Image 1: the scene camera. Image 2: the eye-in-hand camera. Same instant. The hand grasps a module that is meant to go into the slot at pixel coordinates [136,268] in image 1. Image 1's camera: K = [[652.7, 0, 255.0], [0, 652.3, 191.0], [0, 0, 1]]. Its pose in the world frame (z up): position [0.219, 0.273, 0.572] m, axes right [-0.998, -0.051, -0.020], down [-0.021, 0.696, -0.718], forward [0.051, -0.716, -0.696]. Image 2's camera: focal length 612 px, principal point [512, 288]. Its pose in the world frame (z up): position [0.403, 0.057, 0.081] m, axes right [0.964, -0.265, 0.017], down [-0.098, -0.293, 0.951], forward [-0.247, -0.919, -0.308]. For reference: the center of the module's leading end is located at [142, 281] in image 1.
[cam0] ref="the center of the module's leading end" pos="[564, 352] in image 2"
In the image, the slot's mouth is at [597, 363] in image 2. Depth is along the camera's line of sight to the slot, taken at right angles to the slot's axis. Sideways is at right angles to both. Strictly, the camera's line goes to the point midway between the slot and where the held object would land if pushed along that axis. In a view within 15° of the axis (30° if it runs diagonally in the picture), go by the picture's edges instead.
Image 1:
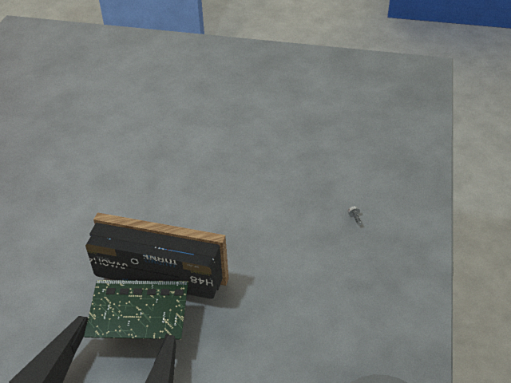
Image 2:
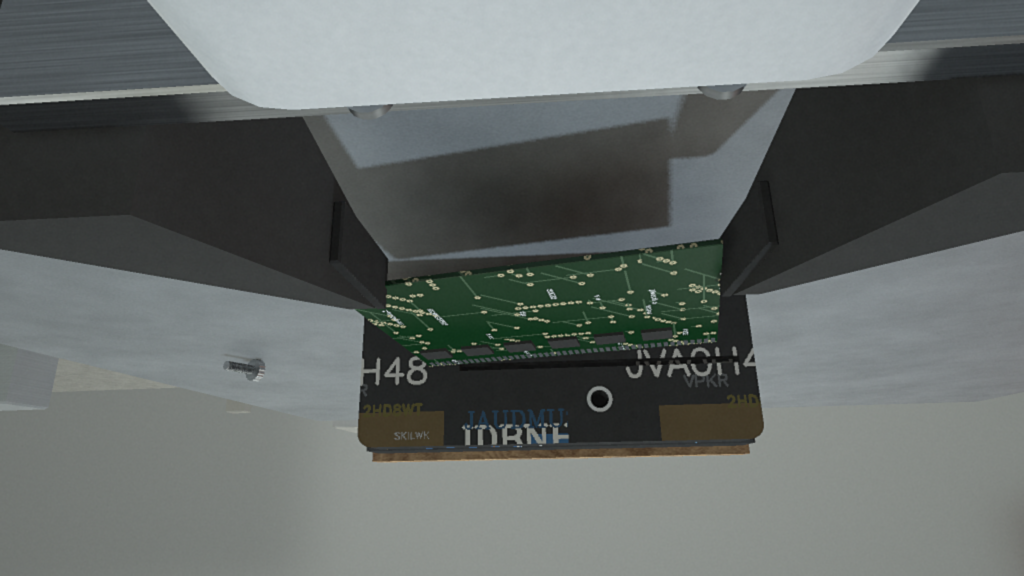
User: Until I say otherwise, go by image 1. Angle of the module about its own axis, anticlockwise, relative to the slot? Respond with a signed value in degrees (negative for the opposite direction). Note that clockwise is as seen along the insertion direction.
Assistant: 0

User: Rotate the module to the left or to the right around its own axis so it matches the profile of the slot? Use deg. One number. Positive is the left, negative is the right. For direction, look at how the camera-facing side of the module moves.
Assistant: 0

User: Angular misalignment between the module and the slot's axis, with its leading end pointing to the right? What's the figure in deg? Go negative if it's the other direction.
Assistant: -14

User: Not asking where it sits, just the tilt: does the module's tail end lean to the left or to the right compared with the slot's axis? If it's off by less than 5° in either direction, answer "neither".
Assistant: Right

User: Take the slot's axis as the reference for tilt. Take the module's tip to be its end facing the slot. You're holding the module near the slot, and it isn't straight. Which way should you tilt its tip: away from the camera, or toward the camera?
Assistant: away
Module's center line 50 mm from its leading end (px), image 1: [134, 325]
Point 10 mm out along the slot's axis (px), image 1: [132, 276]
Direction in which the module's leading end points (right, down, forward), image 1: [0.04, -0.78, 0.62]
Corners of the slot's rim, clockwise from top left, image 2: [464, 363], [734, 355], [735, 362], [463, 370]
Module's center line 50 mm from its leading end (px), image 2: [526, 291]
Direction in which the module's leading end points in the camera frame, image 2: [0.27, 0.41, 0.87]
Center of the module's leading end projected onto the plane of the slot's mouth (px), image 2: [564, 360]
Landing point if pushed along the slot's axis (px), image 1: [146, 271]
